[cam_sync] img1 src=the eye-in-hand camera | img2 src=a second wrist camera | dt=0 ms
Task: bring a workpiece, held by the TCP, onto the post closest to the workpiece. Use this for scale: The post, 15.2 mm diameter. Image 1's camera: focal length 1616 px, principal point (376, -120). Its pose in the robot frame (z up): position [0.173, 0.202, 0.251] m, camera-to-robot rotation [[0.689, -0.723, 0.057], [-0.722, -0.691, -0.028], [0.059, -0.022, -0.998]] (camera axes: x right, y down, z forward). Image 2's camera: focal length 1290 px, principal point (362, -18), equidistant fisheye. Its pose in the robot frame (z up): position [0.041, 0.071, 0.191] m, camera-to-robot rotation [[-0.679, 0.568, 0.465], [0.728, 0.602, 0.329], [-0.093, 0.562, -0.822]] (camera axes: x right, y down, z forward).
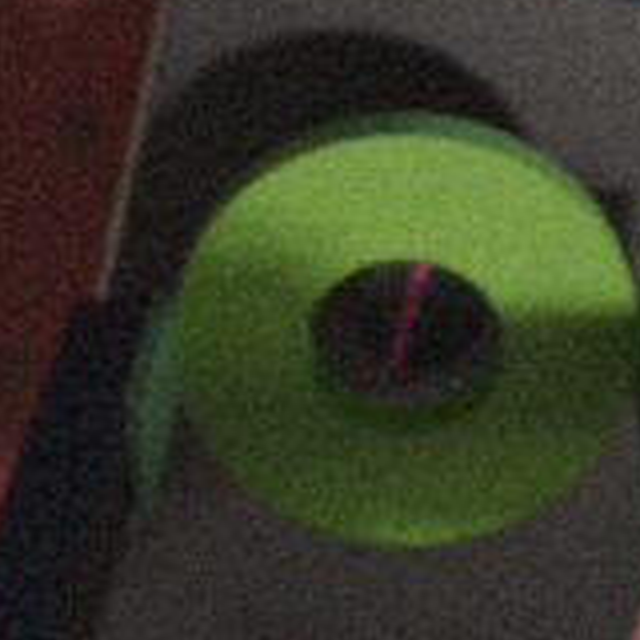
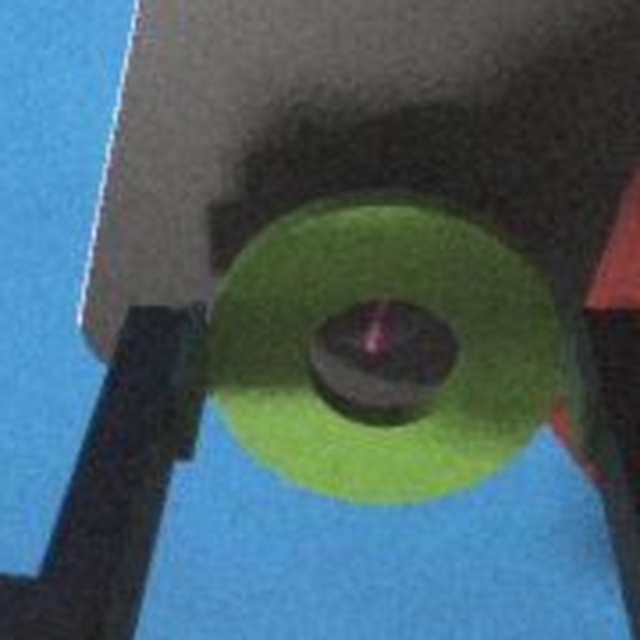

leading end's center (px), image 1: (405, 319)
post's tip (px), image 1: (419, 312)
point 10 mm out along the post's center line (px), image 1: (419, 363)
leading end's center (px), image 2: (384, 344)
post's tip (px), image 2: (374, 305)
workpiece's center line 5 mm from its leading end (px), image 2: (384, 363)
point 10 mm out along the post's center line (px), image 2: (373, 342)
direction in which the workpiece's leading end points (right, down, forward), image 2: [0.02, -0.28, 0.96]
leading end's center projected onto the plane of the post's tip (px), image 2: (384, 322)
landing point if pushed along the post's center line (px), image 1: (405, 289)

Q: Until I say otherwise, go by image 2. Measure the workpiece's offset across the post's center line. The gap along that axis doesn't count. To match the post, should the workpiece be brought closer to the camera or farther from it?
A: Closer

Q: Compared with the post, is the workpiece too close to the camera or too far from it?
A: Too far

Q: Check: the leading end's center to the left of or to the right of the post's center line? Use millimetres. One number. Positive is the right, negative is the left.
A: +1.6

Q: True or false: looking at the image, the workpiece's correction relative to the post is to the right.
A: False
